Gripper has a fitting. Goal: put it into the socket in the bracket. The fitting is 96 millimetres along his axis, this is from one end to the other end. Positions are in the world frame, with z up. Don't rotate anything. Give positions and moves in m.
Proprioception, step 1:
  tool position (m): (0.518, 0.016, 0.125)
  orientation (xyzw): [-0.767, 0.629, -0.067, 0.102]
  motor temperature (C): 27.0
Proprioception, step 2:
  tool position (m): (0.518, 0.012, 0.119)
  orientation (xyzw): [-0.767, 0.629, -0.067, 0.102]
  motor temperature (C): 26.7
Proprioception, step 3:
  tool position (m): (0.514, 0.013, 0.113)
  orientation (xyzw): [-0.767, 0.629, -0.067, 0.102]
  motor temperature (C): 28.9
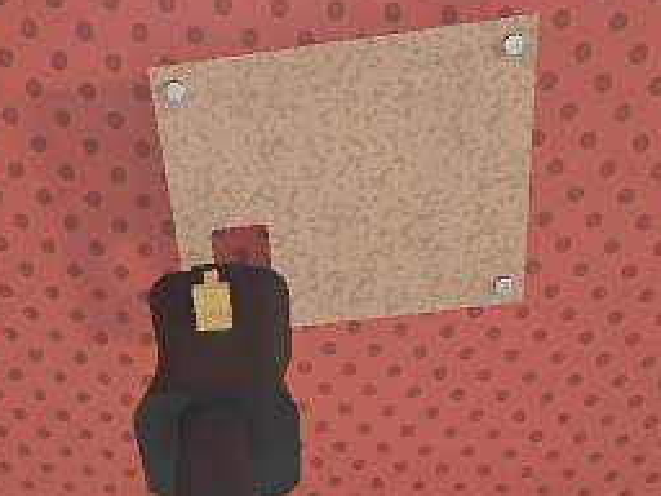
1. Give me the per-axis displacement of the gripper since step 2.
(-0.004, 0.001, -0.006)
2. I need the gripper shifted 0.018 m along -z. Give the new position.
(0.514, 0.013, 0.095)
